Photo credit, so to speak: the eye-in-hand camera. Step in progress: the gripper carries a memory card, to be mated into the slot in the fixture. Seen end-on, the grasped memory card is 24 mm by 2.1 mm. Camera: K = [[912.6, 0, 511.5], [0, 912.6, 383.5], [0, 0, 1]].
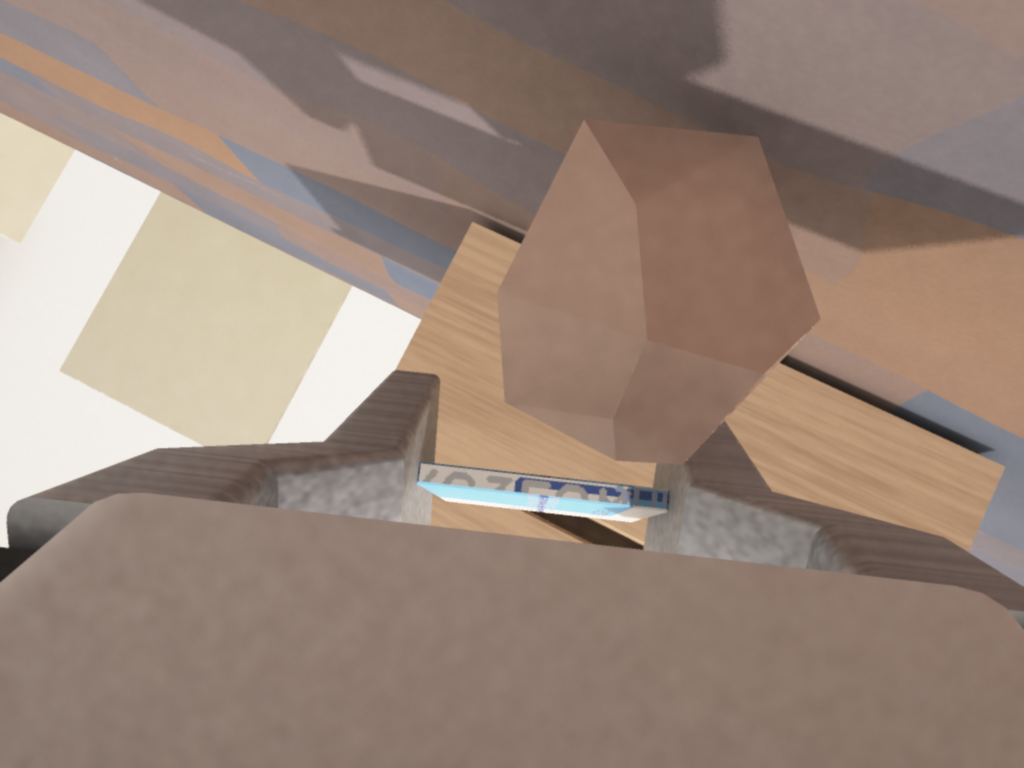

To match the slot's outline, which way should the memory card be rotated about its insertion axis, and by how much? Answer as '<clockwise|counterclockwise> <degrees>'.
clockwise 20
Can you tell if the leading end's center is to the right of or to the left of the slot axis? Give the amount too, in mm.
6 mm left
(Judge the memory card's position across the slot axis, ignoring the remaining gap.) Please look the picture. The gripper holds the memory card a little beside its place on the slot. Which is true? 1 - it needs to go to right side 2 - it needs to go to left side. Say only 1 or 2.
1
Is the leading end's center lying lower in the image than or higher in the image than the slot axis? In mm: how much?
3 mm higher
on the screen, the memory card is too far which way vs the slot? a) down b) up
b
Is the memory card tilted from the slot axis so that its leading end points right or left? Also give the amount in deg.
4° left
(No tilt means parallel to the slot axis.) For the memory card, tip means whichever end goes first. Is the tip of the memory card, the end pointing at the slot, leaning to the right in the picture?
No
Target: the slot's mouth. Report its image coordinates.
(585, 527)
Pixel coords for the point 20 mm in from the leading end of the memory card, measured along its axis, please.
(541, 493)
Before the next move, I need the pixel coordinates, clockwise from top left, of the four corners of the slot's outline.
(515, 480), (666, 556), (656, 576), (506, 499)
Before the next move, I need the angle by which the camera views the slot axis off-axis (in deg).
1
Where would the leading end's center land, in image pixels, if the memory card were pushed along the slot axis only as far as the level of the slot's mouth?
(547, 508)
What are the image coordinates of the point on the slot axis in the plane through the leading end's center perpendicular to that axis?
(583, 526)
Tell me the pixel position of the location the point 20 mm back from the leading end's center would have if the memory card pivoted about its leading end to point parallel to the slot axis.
(527, 496)
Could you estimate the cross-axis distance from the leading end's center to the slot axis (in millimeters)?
6
